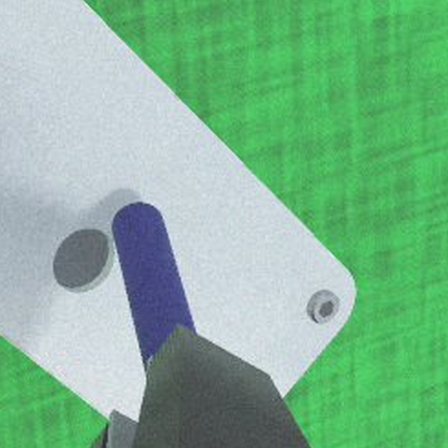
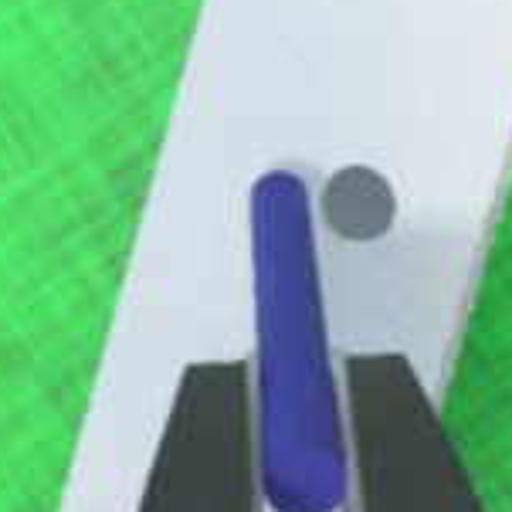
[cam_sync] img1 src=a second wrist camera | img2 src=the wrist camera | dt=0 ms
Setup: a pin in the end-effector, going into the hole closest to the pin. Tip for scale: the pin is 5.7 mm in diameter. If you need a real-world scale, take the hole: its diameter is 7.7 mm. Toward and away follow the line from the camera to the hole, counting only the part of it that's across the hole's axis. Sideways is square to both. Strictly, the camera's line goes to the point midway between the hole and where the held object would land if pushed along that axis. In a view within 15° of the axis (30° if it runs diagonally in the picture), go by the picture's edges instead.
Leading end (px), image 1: (137, 225)
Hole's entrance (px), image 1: (84, 260)
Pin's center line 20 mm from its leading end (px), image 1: (163, 323)
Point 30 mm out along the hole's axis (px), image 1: (221, 372)
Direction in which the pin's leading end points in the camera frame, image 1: [-0.12, -0.53, 0.84]
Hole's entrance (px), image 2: (357, 204)
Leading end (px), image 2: (278, 198)
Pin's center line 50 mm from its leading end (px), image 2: (304, 481)
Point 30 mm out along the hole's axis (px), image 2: (282, 257)
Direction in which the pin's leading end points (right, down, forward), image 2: [-0.06, -0.27, 0.96]
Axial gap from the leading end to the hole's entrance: 4.8 mm
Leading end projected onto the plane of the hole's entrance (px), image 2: (290, 191)
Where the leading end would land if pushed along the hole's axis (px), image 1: (117, 210)

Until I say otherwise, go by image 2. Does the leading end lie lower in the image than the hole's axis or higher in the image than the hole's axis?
Higher

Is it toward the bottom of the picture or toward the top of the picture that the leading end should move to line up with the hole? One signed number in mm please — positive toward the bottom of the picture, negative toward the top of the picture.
1.1

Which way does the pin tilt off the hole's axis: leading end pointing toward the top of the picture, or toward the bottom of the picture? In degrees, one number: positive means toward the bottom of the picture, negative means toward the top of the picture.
-14.5

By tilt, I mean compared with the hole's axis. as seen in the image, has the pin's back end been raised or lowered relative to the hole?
it's been lowered.

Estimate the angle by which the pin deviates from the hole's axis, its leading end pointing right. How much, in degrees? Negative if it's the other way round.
-15.6
